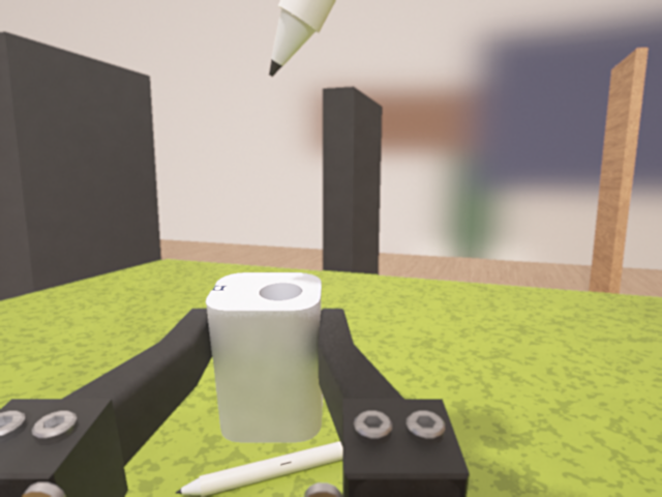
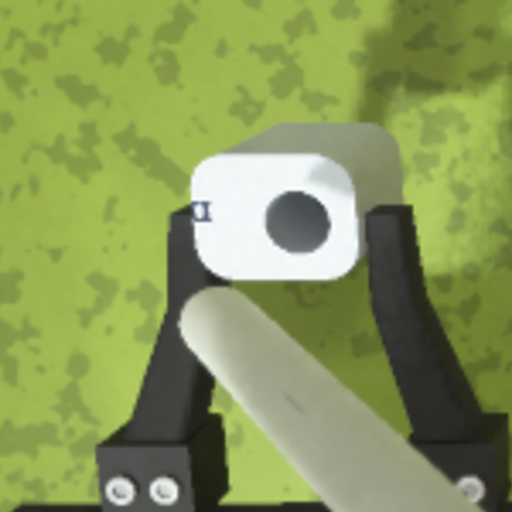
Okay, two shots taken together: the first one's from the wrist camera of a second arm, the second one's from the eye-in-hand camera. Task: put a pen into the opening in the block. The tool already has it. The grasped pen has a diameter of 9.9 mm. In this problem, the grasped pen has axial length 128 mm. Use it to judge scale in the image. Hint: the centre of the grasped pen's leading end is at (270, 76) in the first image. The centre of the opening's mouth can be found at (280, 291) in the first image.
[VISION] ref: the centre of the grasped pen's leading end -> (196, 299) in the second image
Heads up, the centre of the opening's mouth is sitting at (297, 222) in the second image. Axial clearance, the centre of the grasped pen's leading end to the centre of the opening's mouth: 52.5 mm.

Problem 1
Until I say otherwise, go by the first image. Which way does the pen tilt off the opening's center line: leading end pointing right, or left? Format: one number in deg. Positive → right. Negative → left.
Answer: -30.6
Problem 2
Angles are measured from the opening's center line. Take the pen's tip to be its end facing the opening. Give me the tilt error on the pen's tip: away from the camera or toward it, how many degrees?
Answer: Away from the camera, 5.7°
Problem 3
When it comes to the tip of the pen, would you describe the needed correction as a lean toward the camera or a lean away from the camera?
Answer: Toward
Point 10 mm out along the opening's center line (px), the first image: (279, 255)
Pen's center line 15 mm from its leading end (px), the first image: (303, 10)
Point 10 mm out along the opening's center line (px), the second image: (281, 235)
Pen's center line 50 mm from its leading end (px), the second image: (297, 402)
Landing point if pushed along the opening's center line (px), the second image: (297, 222)
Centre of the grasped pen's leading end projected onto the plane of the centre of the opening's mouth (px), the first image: (280, 291)
